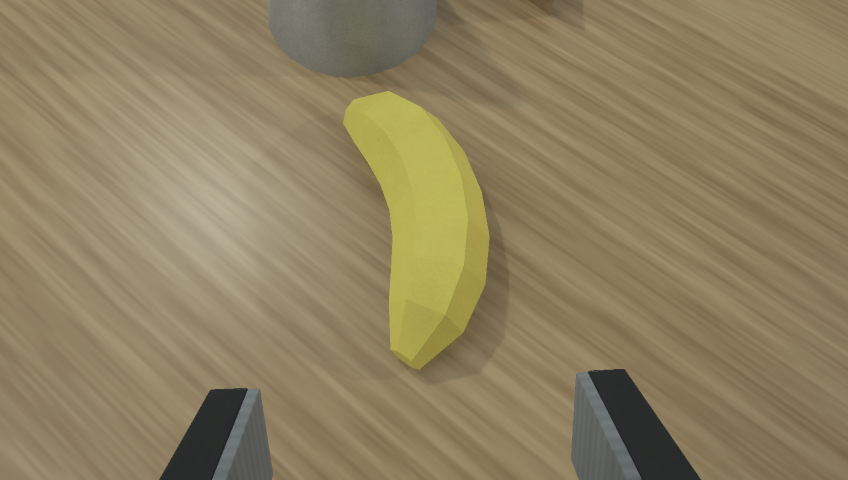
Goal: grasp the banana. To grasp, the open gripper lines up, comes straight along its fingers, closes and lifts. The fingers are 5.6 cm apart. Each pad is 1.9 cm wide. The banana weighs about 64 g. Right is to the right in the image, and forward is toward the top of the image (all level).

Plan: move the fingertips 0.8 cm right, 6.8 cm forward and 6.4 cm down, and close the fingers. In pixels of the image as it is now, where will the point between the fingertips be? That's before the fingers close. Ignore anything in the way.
(445, 232)

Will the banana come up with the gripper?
No.

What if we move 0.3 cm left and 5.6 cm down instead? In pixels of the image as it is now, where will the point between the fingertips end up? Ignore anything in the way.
(411, 452)

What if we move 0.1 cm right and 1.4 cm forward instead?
(427, 348)

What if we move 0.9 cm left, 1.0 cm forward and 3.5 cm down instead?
(386, 402)

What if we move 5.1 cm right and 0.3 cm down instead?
(694, 425)

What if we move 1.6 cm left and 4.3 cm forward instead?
(343, 213)

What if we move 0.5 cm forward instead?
(420, 394)

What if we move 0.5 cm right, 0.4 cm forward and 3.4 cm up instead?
(454, 358)

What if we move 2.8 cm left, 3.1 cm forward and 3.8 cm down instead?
(313, 319)
